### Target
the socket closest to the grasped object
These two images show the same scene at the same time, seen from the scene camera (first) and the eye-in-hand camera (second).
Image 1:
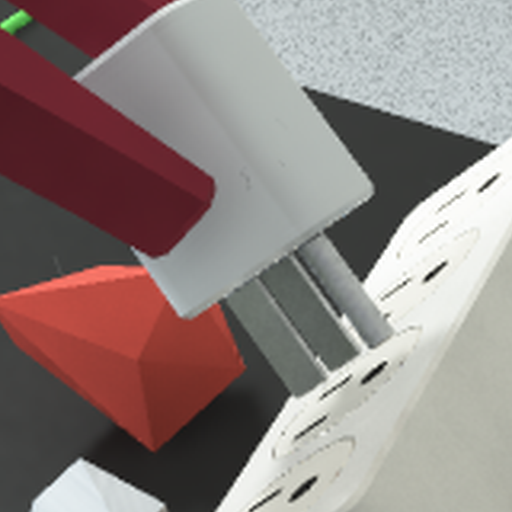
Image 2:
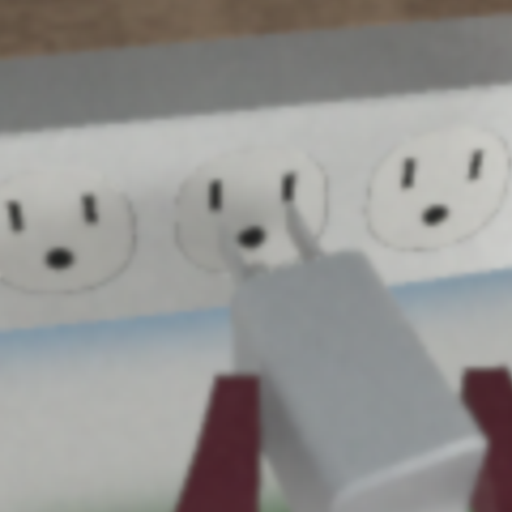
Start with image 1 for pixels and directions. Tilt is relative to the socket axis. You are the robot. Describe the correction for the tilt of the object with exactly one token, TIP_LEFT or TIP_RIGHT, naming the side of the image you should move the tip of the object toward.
TIP_RIGHT

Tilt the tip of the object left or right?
Right

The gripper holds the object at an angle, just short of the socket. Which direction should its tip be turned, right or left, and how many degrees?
Right, 7 degrees

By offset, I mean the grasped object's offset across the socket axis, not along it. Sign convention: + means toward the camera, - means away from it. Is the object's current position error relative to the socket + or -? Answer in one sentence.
The error is +.

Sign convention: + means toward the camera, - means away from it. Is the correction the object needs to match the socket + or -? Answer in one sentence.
The correction is -.

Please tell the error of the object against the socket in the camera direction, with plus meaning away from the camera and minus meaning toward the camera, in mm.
-2.7 mm

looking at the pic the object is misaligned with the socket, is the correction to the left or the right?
to the left

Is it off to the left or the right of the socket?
right

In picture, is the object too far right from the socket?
Yes

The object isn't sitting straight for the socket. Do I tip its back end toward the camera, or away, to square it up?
Toward

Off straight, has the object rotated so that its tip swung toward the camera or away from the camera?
Toward the camera
